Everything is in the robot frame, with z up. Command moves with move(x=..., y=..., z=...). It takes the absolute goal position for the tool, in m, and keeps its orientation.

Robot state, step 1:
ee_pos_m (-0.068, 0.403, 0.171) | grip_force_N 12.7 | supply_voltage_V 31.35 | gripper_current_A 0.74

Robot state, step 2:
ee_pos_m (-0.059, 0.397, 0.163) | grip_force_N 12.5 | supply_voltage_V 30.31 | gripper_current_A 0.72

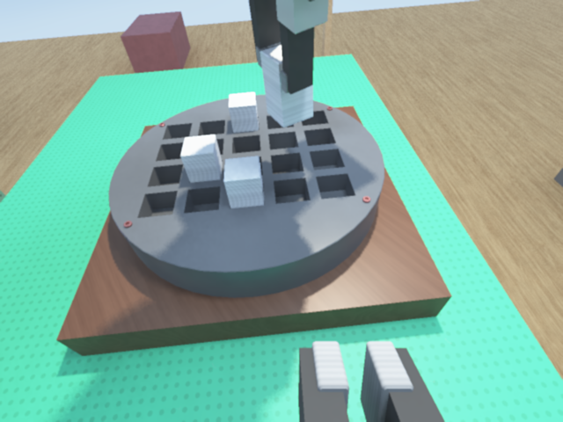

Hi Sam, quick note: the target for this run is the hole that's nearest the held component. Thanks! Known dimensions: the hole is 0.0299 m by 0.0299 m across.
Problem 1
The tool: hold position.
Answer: move(x=-0.059, y=0.397, z=0.163)
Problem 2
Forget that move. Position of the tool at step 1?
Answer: (-0.068, 0.403, 0.171)
